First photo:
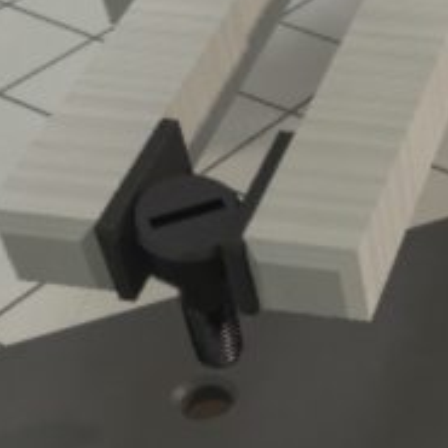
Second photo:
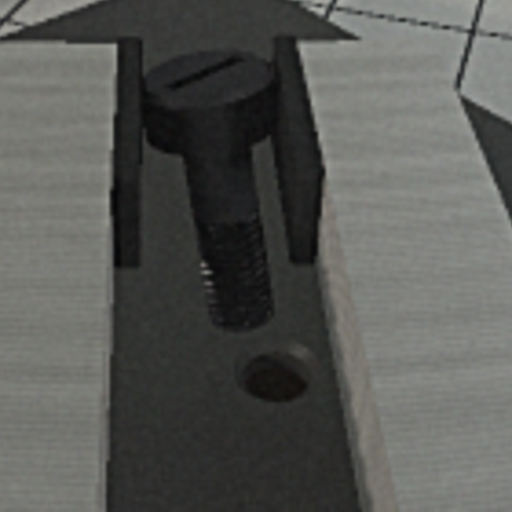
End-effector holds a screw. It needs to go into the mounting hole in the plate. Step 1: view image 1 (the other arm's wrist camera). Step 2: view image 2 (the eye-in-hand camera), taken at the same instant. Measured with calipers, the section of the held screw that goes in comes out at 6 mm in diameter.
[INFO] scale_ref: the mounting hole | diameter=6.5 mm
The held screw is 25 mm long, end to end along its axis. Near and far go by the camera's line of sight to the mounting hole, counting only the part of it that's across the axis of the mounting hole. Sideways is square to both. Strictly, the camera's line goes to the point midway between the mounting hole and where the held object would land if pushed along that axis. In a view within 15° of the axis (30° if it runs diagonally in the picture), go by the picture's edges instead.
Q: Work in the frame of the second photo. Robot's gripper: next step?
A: Tilt the screw's top 10.2° to the right and 12.3° nearer to the camera, pivoting on its bottom. Shift the screw 0.0036 m to the right and 0.0006 m further from the camera. Then push it straight in.
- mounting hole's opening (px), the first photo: [204, 397]
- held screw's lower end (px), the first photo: [219, 349]
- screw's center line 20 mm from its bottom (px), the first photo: [193, 242]
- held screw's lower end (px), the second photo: [242, 315]
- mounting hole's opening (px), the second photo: [277, 370]
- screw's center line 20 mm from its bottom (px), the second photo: [212, 122]
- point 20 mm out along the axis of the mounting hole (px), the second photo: [291, 222]
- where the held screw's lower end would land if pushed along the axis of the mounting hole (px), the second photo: [238, 372]
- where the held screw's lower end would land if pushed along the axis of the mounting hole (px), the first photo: [232, 400]

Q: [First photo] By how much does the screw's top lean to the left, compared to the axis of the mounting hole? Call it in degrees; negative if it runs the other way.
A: -0.7
